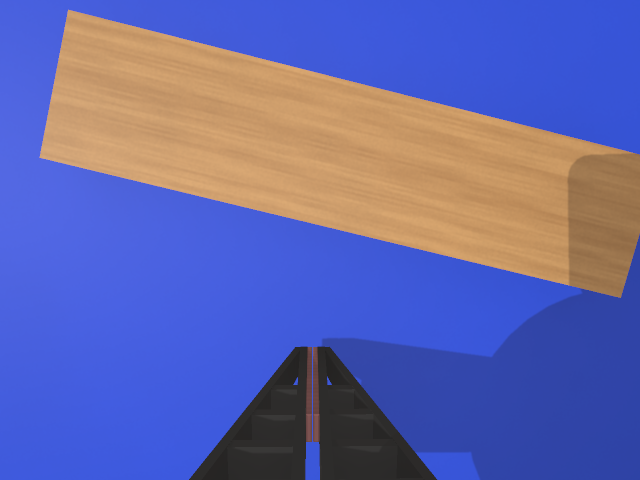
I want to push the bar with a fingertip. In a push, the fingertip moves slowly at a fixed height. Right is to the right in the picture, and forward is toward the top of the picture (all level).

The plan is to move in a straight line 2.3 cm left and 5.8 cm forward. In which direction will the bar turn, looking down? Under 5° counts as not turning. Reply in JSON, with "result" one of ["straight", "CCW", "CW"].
{"result": "CW"}
